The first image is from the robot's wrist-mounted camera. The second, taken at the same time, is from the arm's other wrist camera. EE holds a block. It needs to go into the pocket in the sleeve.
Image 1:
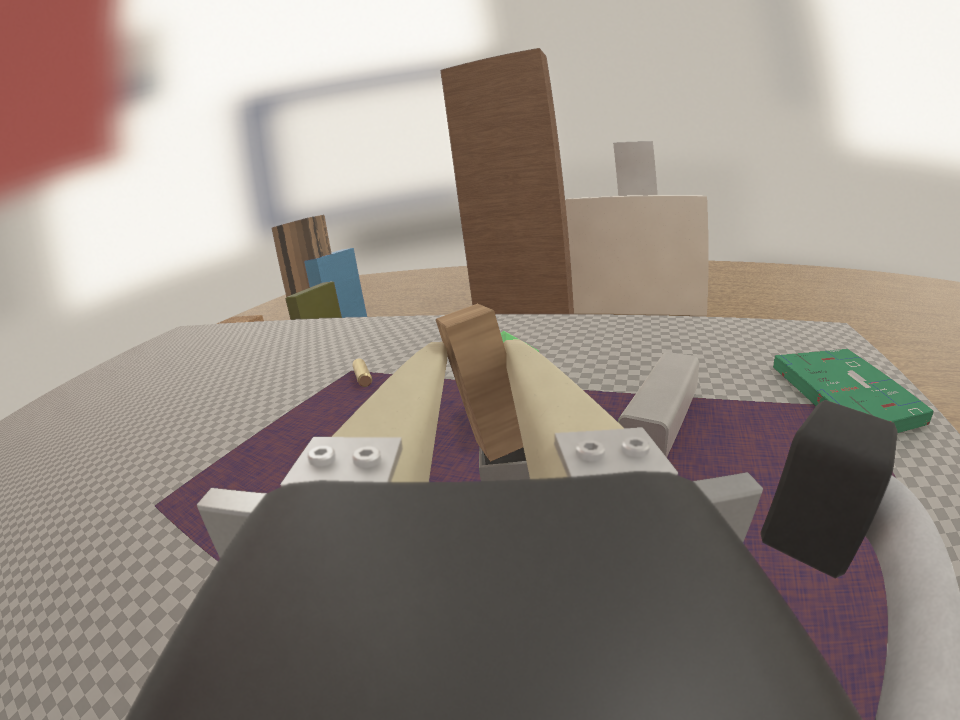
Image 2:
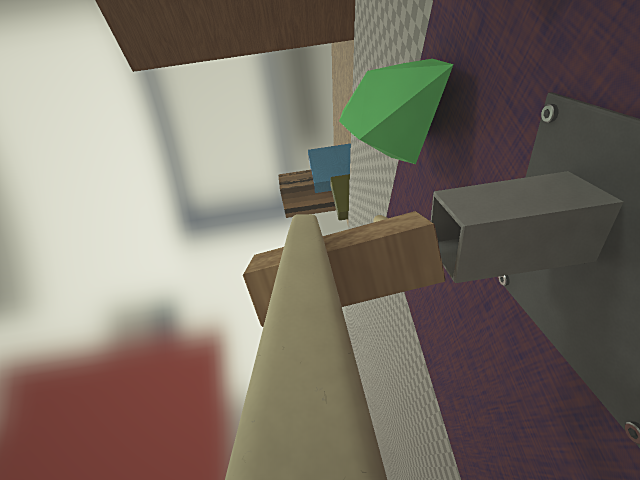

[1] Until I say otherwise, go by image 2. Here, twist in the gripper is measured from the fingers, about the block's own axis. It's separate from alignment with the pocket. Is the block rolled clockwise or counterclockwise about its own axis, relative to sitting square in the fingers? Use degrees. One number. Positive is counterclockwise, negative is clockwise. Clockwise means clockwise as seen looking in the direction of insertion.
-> 17.4
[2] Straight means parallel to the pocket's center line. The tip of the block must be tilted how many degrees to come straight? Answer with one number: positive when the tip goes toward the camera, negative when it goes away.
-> -6.6°
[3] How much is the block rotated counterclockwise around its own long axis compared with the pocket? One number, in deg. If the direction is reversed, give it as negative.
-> 19.7
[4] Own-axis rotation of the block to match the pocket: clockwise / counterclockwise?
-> Clockwise
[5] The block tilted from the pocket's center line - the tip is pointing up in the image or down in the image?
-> Up
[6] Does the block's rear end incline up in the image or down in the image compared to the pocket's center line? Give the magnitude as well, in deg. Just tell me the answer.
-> 6.1° down
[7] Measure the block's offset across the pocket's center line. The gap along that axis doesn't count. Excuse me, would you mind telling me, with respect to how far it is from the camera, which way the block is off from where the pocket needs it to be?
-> Too near the camera
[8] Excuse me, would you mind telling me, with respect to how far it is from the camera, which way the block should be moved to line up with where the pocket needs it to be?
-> Farther from the camera
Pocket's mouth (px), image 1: (503, 450)
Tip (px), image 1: (503, 443)
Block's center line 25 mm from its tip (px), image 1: (487, 393)
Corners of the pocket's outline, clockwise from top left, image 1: (482, 440), (524, 435), (527, 460), (481, 465)
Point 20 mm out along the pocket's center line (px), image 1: (499, 411)
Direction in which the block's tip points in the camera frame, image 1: [0.28, 0.90, 0.34]
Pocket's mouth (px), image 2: (443, 236)
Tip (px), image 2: (430, 243)
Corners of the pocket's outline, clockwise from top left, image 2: (434, 196), (461, 227), (452, 278), (429, 243)
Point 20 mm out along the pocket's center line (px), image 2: (383, 245)
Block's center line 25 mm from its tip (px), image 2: (355, 263)
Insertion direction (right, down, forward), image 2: [0.99, -0.15, 0.01]
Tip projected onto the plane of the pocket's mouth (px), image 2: (447, 241)
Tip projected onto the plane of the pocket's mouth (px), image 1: (504, 453)
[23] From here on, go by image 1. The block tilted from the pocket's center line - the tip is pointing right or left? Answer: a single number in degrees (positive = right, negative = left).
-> 8.8
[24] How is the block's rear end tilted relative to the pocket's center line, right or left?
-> Left
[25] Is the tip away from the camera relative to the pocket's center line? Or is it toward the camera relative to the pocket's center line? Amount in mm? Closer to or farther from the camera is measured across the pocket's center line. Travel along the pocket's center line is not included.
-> 3.1 mm toward
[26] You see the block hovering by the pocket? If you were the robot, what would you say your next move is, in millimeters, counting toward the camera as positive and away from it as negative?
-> -3.1 mm
